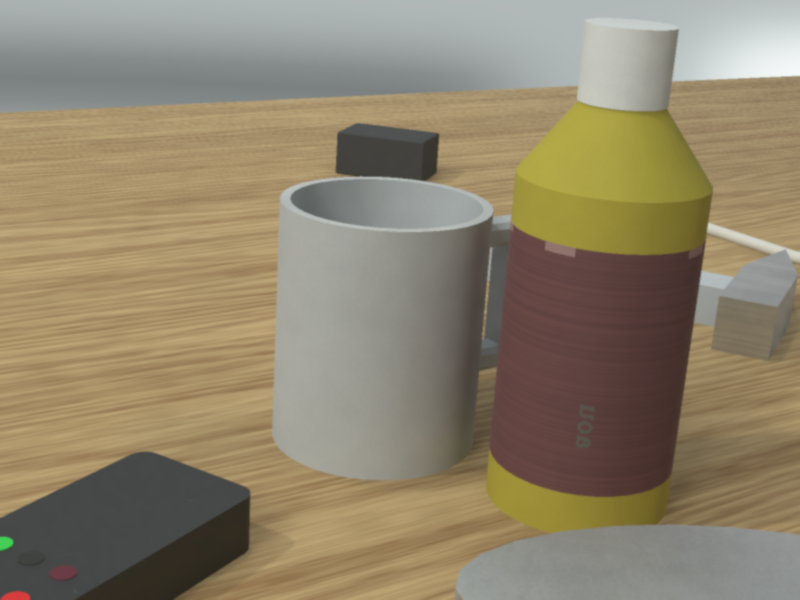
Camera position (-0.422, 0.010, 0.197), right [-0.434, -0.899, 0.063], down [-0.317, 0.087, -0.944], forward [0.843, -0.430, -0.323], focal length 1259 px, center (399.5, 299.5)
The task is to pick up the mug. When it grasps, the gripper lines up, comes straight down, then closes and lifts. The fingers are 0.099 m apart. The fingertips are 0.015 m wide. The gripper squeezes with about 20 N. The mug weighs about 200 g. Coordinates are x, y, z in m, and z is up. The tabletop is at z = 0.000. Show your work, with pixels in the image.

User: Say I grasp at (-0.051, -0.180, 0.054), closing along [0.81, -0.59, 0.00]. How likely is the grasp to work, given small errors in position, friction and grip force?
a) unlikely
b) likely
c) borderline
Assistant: Open fingertips: (372, 352) and (424, 263)
Their height above the table: 0.054 m
Way in: clear.
The fingers overlap it by 0.034 m from their tips.
Width at the pads: 0.073 m
Once gripped, the pads press on it head-on.
Weight: about 200 g
Center of mass: (392, 334), 0.005 m horizontally from the middle of where it's gripped
The pads can hold that.
Answer: b
